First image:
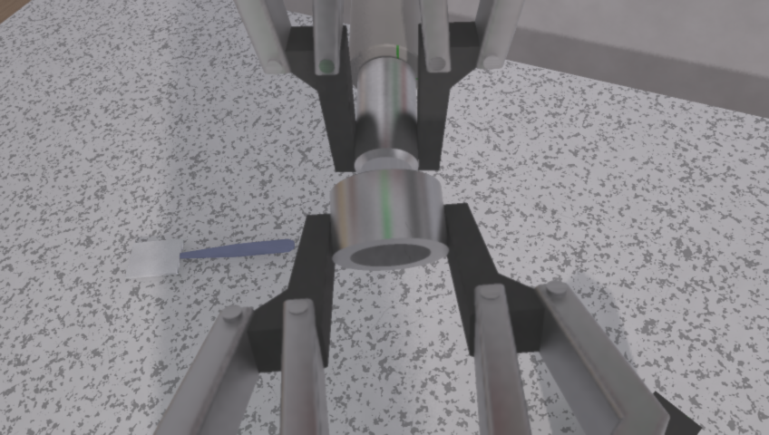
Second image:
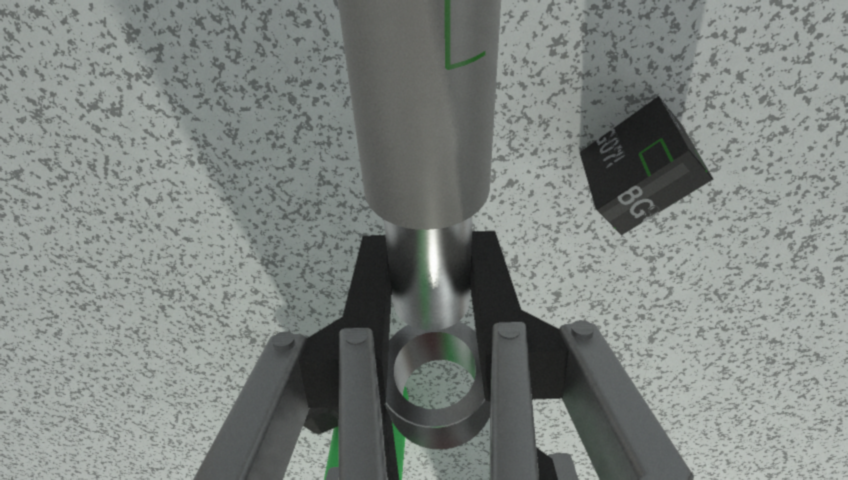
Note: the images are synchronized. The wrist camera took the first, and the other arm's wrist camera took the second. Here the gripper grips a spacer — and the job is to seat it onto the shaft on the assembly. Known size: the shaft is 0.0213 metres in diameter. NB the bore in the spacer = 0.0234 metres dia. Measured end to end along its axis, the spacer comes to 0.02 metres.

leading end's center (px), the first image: (385, 192)
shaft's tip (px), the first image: (386, 171)
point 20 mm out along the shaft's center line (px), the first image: (386, 225)
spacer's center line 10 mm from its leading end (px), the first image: (388, 223)
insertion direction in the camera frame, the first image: [0.00, -0.88, 0.47]
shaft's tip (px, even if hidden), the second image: (431, 303)
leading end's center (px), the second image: (434, 368)
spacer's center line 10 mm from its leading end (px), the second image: (437, 382)
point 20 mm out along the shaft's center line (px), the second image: (433, 344)
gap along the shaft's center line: 14.9 mm
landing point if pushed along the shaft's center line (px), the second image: (433, 338)
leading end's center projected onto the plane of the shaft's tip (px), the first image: (385, 151)

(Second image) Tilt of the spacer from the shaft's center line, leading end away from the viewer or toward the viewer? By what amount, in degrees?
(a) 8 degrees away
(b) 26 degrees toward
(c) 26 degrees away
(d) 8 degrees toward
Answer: d

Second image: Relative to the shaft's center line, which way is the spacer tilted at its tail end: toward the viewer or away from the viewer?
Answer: away

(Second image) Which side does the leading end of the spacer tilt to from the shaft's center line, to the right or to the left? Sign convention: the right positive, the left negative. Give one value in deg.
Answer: -4

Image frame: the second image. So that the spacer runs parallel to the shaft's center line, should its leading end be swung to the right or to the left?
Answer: right

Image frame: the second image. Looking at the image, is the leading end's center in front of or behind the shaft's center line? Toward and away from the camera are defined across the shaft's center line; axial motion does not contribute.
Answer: in front

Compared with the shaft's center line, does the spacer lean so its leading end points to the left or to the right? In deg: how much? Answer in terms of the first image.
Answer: 4 degrees left

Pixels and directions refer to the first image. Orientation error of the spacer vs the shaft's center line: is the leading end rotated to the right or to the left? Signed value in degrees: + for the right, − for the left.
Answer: -4
